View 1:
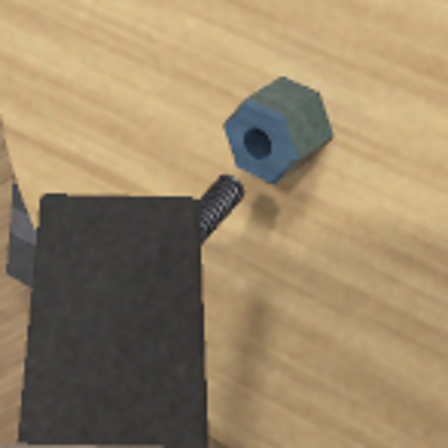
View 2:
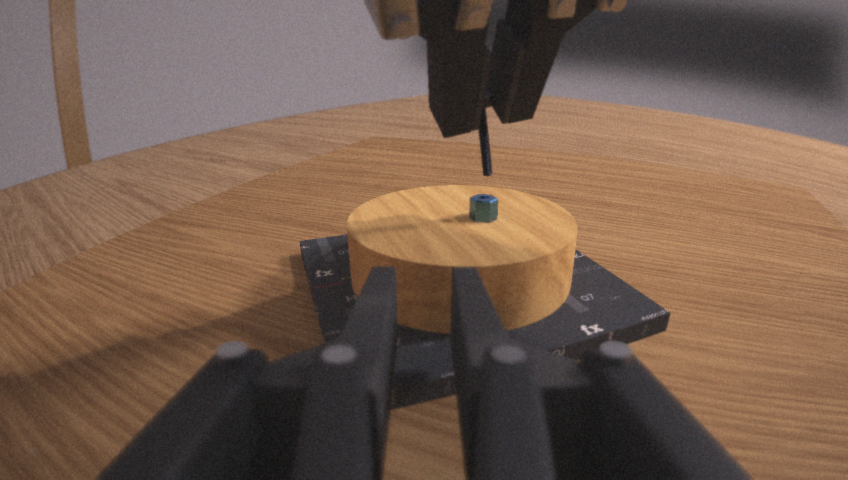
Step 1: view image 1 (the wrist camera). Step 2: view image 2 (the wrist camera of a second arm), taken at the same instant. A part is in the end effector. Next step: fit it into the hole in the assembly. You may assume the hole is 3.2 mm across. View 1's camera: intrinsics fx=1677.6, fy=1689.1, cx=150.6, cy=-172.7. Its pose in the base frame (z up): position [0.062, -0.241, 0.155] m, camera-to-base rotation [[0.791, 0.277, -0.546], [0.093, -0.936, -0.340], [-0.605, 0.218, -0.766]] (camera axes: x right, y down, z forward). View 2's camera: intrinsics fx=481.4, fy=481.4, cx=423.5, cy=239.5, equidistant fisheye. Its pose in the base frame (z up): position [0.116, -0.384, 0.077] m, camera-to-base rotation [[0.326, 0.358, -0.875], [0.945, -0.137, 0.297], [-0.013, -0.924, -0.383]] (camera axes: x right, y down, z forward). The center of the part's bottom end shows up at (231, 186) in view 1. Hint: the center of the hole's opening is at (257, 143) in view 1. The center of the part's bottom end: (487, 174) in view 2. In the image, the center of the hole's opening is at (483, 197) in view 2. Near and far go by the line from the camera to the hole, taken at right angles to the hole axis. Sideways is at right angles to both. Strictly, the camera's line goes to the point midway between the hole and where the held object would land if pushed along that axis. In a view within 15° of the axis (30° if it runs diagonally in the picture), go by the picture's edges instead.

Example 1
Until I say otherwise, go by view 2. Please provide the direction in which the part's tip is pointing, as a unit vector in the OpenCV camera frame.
[0.15, 0.85, 0.51]
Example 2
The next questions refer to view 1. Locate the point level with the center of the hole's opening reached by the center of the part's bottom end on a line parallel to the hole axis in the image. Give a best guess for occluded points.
(278, 155)
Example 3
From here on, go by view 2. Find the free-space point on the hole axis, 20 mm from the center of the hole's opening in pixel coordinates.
(485, 132)
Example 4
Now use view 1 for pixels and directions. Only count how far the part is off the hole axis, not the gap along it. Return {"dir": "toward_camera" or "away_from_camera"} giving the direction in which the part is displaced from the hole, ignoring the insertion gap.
{"dir": "toward_camera"}
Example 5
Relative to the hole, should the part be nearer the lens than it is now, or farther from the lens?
Farther
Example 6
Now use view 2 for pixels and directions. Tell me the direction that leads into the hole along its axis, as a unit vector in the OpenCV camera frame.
[0.01, 0.92, 0.38]
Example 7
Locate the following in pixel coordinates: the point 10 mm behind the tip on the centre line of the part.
(484, 142)
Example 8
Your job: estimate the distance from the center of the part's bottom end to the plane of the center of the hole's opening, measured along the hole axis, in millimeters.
7.8
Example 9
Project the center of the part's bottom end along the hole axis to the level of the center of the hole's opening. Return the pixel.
(487, 199)
